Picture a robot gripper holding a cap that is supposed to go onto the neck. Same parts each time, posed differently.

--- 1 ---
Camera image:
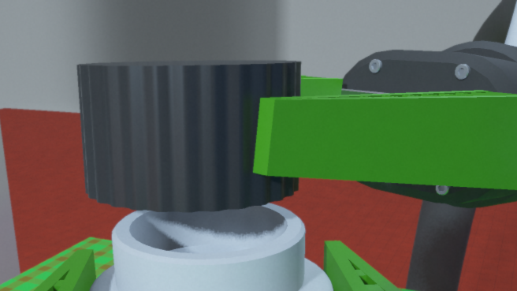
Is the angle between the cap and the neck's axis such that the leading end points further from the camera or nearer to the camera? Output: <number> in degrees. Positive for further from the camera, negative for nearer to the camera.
-4

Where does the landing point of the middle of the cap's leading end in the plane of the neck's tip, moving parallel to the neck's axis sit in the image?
(194, 214)

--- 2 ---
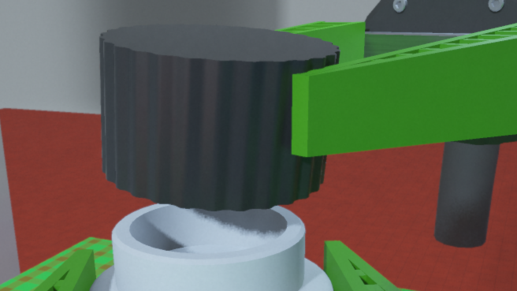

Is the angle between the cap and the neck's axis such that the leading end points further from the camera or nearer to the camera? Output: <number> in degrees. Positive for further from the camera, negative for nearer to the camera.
+5

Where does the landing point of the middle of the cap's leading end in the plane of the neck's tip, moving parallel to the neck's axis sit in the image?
(215, 219)

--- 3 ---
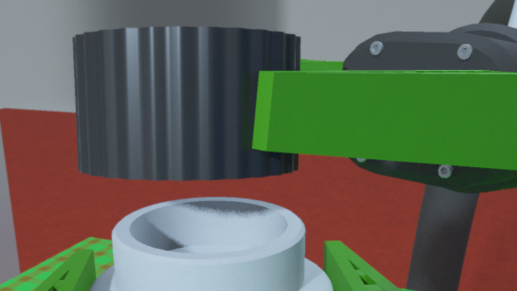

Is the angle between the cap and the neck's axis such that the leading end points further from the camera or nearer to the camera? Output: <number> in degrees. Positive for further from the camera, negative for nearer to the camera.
-9

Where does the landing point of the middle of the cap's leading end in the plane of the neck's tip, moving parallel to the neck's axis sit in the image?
(191, 218)

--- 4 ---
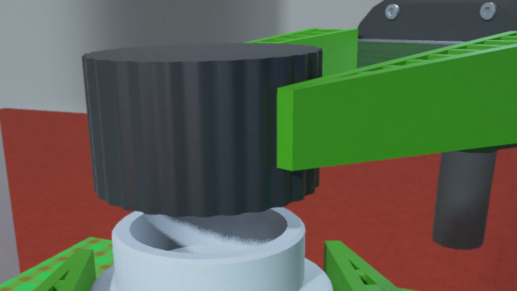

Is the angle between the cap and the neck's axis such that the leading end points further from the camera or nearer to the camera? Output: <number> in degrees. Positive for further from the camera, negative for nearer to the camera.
0

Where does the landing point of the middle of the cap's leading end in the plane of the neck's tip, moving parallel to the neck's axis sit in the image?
(208, 223)

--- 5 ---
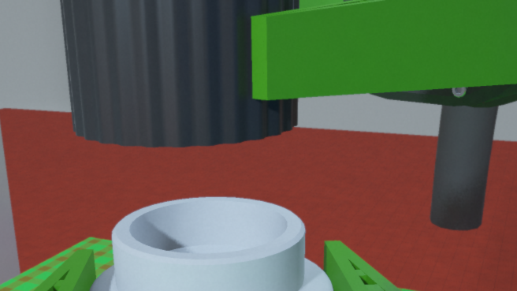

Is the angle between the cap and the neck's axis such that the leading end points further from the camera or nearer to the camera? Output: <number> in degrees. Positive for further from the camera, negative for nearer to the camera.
0

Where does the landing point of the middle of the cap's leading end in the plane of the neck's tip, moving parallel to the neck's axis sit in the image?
(190, 217)

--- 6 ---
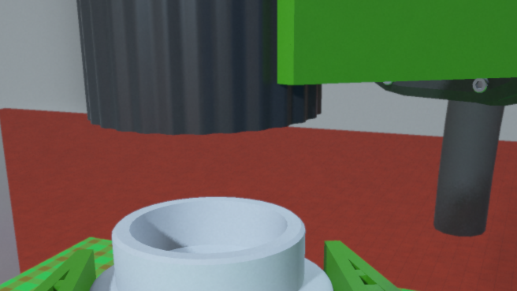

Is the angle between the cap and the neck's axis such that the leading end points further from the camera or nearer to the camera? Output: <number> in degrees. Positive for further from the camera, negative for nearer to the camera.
0

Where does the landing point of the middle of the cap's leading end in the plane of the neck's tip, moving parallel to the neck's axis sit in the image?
(208, 224)

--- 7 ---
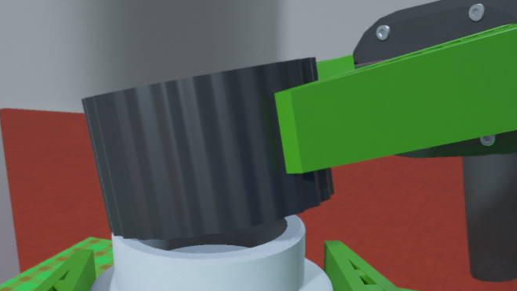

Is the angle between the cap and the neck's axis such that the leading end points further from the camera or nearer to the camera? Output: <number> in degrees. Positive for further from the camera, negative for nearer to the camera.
-7

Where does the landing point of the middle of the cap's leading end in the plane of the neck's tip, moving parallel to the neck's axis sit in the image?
(222, 228)
